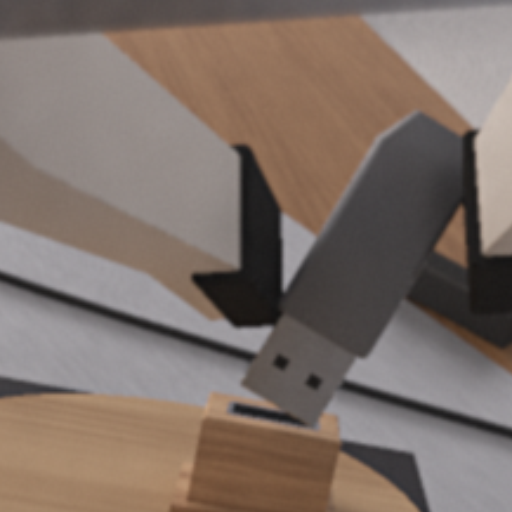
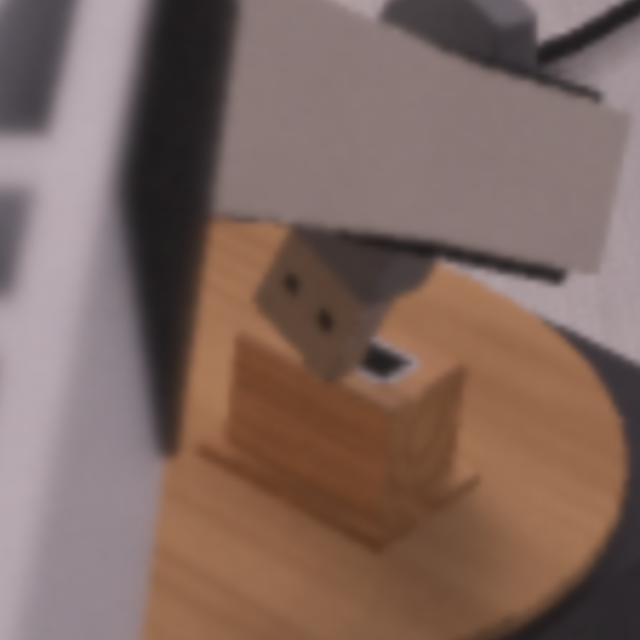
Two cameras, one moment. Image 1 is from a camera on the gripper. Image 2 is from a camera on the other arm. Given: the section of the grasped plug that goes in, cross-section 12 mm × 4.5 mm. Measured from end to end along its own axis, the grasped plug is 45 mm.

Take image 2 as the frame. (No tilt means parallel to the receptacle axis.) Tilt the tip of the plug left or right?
Right
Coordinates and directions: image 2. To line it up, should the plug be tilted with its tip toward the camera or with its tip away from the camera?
Tilt it 8° with its tip toward the camera.
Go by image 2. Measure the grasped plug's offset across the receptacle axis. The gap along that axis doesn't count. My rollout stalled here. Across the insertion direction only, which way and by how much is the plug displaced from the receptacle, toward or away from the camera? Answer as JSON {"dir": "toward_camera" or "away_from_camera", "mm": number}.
{"dir": "toward_camera", "mm": 6.6}
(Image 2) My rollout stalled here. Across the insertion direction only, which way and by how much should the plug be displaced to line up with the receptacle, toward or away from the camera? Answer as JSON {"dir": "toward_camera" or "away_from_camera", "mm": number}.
{"dir": "away_from_camera", "mm": 6.6}
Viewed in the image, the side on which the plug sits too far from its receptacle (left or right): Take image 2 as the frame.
Left
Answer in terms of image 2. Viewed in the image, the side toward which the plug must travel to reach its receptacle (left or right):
Right
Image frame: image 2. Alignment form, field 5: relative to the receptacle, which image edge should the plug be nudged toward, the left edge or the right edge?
Right edge
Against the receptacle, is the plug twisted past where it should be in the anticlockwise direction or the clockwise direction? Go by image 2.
clockwise
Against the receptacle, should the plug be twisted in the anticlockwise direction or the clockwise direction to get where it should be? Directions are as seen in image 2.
anticlockwise
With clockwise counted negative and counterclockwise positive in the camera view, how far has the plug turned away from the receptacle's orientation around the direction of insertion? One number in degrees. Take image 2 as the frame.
-6°
